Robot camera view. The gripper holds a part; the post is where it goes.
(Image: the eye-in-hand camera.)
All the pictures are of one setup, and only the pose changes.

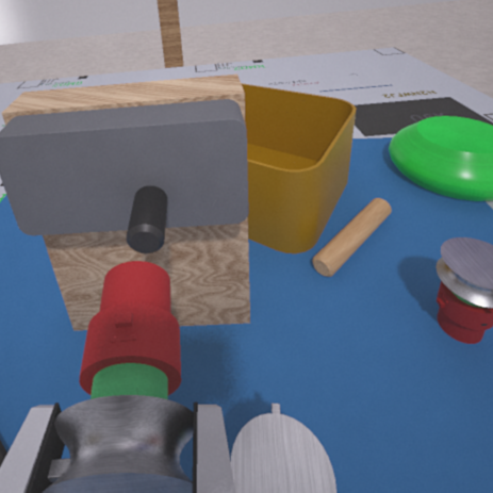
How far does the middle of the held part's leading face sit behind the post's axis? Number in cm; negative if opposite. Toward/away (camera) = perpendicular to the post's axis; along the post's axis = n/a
-0.2
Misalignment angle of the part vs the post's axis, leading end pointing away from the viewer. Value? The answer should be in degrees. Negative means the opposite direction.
-6
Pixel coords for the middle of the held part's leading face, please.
(137, 281)

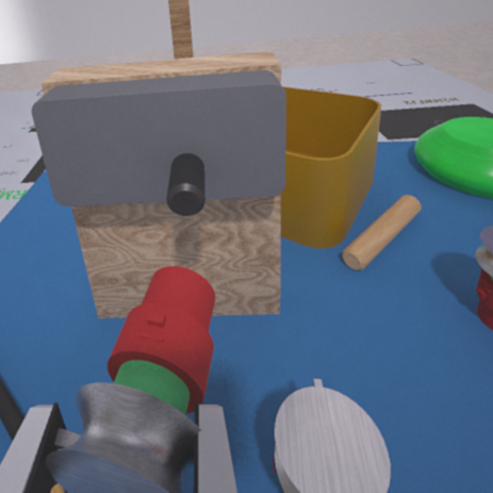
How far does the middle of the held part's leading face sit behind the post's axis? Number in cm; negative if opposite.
+1.6
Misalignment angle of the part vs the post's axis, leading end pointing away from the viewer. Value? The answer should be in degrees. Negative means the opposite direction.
-7
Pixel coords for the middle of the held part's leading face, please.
(183, 289)
